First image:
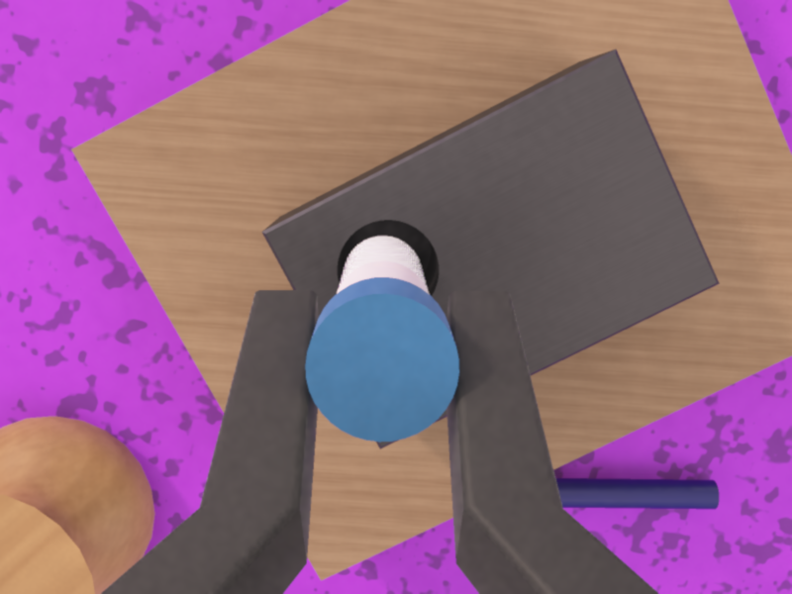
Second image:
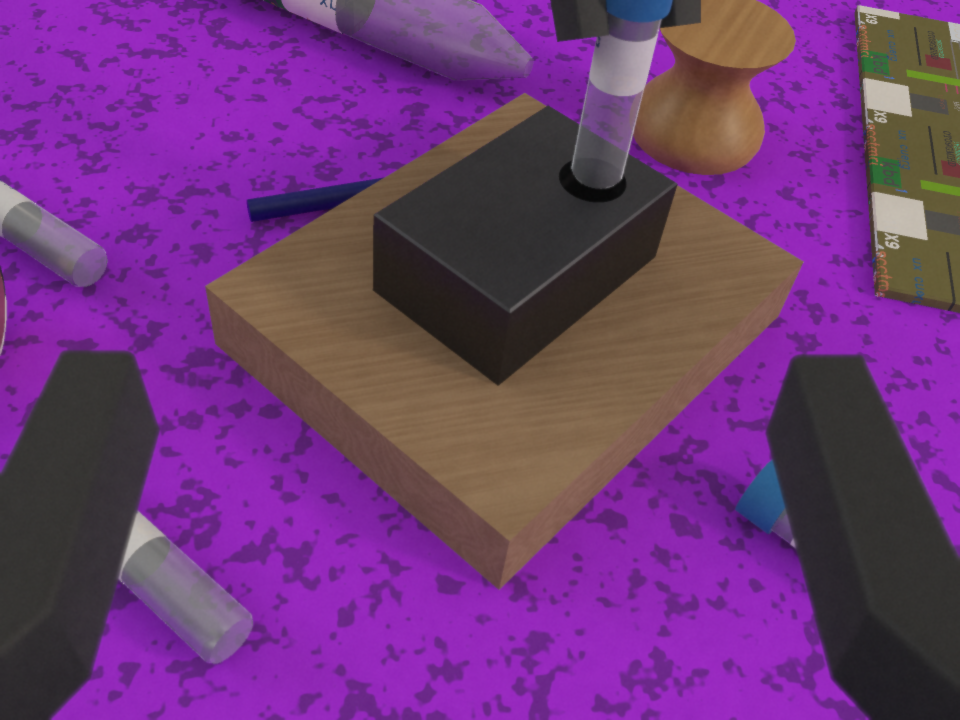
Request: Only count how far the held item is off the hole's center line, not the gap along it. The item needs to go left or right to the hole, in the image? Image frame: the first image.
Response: Right
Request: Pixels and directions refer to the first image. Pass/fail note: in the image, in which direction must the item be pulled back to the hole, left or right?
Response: Right
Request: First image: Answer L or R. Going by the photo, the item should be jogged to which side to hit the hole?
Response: R
